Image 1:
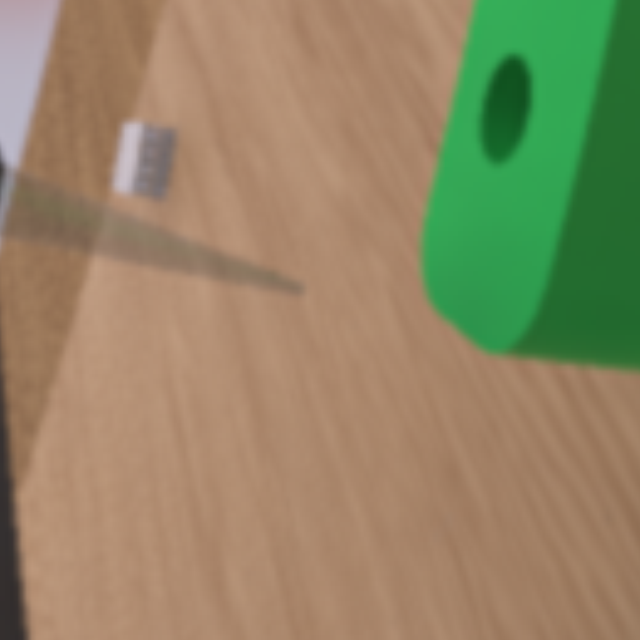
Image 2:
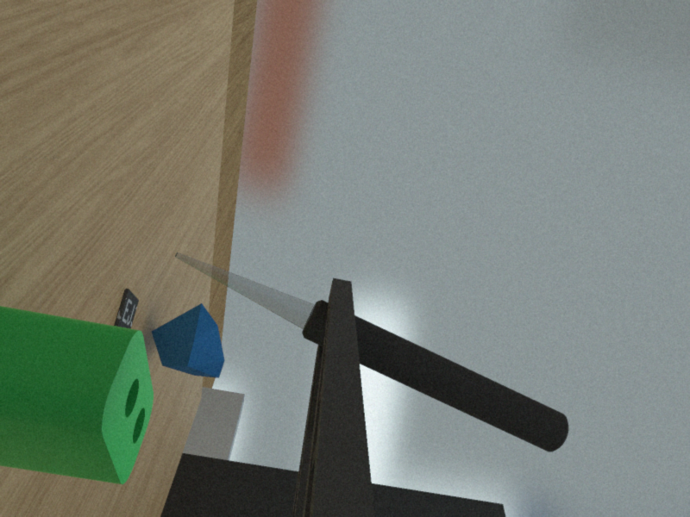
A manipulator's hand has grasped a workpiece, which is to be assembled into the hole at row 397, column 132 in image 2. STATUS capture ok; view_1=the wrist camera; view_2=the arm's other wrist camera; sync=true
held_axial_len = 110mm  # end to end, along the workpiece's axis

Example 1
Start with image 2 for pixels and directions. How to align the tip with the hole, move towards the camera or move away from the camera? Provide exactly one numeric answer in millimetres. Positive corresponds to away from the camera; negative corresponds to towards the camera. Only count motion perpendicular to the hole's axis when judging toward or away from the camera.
7.2

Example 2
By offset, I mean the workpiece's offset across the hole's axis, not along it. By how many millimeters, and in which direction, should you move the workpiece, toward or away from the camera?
7.2 mm away from the camera

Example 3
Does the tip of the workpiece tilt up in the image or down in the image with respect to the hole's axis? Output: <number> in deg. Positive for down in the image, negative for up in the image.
-15

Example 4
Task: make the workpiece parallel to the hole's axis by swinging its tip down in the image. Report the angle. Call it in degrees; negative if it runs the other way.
15
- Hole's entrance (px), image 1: (505, 109)
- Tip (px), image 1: (302, 289)
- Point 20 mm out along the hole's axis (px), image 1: (289, 68)
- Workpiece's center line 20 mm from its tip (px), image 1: (138, 242)
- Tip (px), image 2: (176, 254)
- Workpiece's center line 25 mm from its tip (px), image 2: (266, 296)
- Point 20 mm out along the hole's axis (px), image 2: (211, 411)
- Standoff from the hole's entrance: 4.3 mm
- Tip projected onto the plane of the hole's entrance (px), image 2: (159, 251)
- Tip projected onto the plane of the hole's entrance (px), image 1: (339, 295)
